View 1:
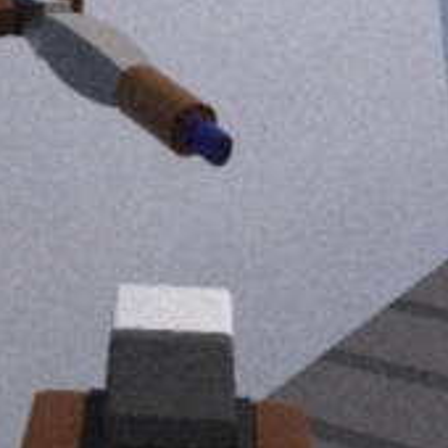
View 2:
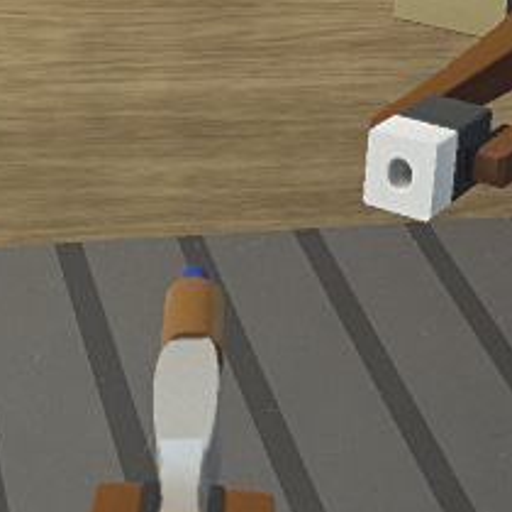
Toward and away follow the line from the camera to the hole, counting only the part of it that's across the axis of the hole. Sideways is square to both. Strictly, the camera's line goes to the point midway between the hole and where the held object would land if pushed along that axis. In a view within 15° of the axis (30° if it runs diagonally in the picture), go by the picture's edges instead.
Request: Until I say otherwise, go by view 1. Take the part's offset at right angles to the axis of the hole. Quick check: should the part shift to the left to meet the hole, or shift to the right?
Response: It should shift to the left.

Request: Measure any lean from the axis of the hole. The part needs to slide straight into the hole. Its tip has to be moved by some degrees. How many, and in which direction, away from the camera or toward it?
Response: 3 degrees, toward the camera.

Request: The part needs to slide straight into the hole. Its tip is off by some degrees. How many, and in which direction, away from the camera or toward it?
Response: 3 degrees, away from the camera.

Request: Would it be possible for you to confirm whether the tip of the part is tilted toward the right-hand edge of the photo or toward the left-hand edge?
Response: It is tilted toward the right-hand edge.

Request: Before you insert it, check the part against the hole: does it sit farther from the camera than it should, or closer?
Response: Farther
